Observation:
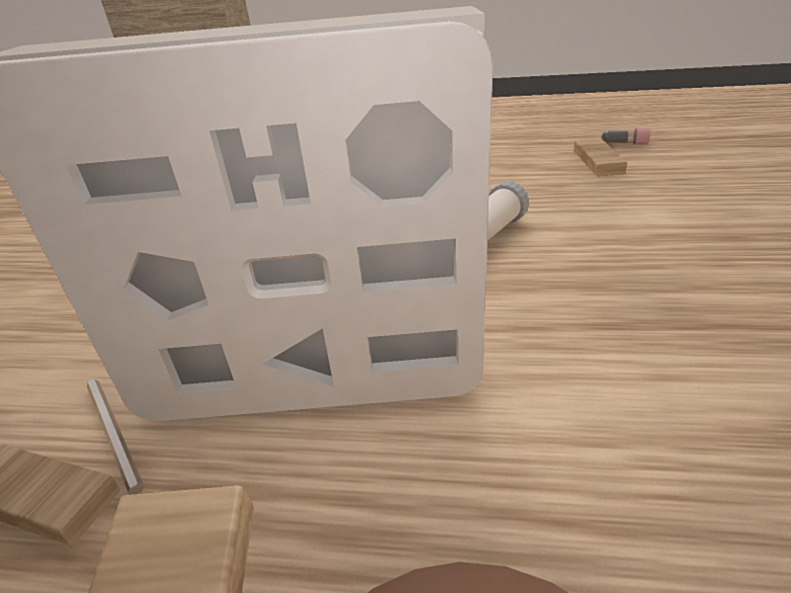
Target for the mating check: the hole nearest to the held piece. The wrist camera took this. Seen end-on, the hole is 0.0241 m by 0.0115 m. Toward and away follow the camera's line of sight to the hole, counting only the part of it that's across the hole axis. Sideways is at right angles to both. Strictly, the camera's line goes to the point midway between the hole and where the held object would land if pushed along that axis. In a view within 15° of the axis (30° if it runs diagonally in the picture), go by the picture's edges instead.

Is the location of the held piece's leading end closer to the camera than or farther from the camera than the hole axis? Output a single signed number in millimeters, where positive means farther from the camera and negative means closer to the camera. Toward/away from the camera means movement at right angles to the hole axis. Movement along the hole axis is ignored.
-3.7
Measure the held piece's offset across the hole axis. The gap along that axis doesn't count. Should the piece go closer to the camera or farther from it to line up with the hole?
Farther
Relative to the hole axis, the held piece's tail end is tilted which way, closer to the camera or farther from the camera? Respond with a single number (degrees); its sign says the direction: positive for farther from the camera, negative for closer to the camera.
+8
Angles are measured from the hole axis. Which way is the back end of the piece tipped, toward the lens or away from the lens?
Away from the lens
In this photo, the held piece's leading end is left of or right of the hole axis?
Left
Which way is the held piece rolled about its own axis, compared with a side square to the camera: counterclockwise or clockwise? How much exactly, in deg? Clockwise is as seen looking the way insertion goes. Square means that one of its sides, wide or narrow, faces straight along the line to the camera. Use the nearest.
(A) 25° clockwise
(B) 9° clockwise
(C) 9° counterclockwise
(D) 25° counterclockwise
D
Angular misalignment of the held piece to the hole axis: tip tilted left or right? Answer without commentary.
Left
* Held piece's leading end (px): (189, 502)
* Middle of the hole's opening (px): (287, 276)
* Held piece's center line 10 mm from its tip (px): (175, 560)
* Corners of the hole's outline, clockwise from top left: (246, 264), (320, 258), (326, 288), (254, 294)
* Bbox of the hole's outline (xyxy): [246, 258, 326, 294]
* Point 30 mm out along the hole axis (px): (273, 333)
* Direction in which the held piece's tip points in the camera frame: [-0.06, -0.68, 0.73]
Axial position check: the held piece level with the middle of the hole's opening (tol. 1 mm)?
No
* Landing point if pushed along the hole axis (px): (266, 261)
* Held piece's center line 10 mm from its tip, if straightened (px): (172, 555)
